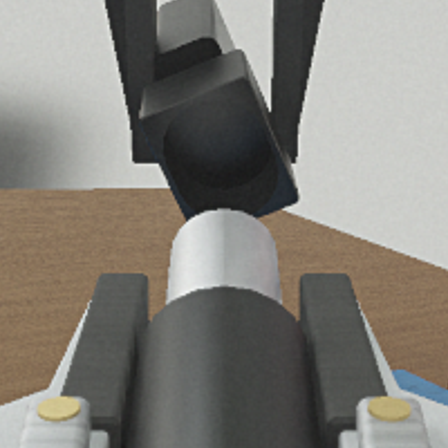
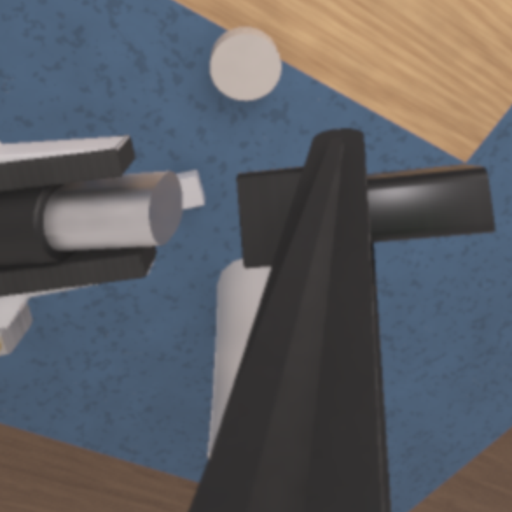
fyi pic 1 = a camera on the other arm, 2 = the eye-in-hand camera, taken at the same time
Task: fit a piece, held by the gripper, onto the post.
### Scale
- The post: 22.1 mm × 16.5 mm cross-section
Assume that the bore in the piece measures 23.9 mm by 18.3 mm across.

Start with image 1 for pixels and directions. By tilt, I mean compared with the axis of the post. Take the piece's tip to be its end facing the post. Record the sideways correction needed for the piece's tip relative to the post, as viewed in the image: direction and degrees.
Left, 2°
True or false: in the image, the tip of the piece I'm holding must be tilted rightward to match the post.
False
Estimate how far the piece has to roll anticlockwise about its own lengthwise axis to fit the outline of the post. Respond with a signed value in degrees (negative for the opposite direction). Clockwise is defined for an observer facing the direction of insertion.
+23
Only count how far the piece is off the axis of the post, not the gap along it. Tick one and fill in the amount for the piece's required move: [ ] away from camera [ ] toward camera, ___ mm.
Away from camera, 8.0 mm
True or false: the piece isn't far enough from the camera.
True
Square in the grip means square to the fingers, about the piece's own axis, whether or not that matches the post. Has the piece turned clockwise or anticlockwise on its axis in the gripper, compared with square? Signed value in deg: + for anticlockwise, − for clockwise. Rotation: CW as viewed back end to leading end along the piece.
-23
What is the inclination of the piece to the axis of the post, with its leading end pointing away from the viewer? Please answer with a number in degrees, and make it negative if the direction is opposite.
0
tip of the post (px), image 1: (223, 272)
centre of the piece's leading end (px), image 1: (221, 161)
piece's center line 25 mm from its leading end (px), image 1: (216, 112)
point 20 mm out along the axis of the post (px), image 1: (223, 216)
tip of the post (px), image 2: (167, 206)
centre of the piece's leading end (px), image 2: (255, 214)
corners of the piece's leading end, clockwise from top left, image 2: (235, 173), (264, 170), (271, 248), (243, 270)
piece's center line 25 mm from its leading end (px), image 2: (356, 204)
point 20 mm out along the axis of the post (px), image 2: (240, 202)
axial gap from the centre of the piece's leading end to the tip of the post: 25.7 mm
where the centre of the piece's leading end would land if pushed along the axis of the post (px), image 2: (154, 220)
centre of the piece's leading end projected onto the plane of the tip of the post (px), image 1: (220, 227)
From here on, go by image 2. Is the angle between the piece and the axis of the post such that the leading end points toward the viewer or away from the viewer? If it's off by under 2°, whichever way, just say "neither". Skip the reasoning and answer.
neither
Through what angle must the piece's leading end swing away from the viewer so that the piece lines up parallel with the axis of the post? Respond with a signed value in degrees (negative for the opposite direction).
-1
